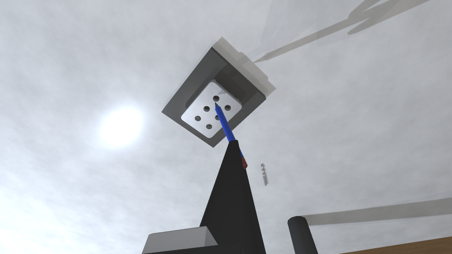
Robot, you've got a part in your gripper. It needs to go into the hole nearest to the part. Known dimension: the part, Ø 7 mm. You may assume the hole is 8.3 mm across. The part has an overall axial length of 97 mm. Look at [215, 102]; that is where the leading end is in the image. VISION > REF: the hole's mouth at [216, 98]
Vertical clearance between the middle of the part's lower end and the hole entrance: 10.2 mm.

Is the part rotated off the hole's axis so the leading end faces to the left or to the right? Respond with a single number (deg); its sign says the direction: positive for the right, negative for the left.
-21
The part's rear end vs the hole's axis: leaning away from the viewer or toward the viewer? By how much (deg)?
7° away
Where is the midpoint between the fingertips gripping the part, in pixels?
[235, 147]
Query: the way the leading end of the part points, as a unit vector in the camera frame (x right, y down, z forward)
[-0.29, -0.65, 0.70]
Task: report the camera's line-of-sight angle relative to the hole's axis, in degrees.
24
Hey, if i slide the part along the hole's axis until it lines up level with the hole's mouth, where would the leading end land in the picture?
[215, 98]
